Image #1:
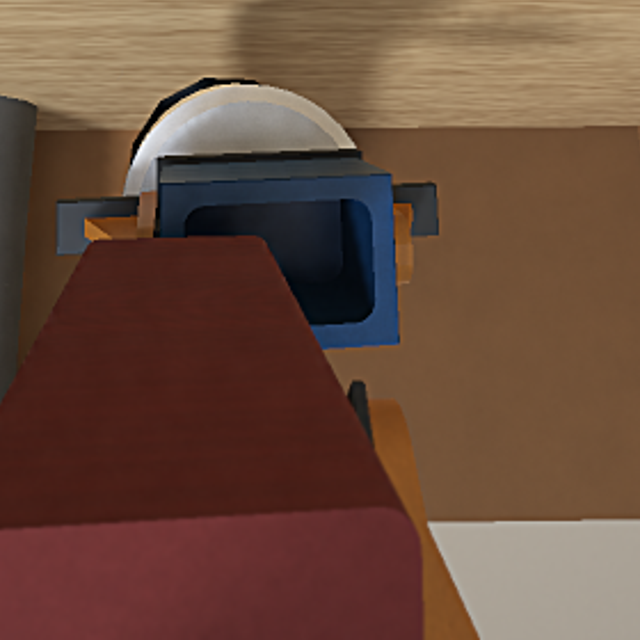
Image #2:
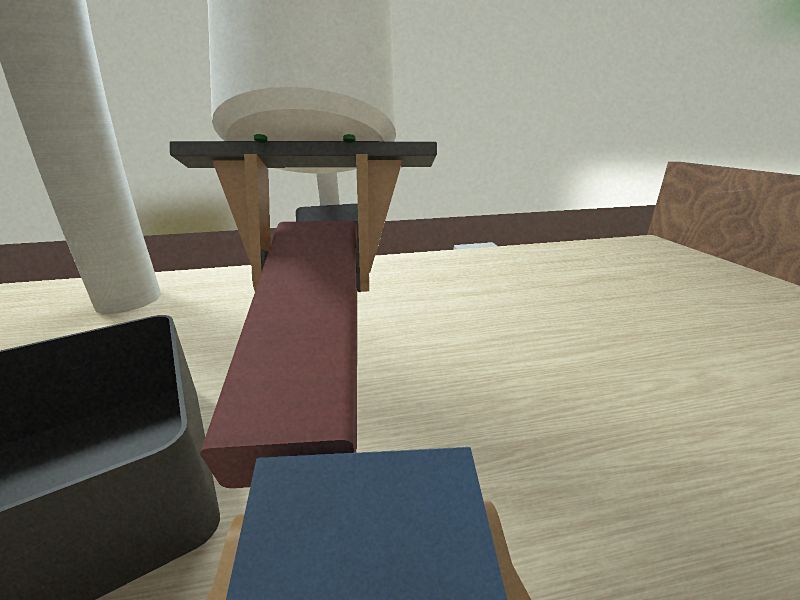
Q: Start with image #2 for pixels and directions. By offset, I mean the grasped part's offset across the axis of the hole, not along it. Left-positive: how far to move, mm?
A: -21.0 mm
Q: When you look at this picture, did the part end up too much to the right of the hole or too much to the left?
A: left
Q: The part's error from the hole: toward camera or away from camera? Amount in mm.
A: Toward camera, 1.5 mm.
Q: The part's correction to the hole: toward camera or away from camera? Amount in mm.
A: Away from camera, 1.5 mm.
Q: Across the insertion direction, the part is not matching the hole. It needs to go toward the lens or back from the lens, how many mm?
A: Back from the lens, 1.5 mm.
